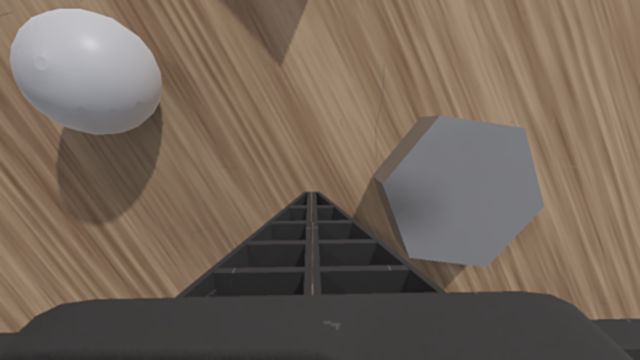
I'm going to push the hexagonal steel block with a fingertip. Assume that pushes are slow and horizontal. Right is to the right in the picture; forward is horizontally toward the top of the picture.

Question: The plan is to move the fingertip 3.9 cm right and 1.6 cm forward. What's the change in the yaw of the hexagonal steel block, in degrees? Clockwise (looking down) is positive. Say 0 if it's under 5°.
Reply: 20
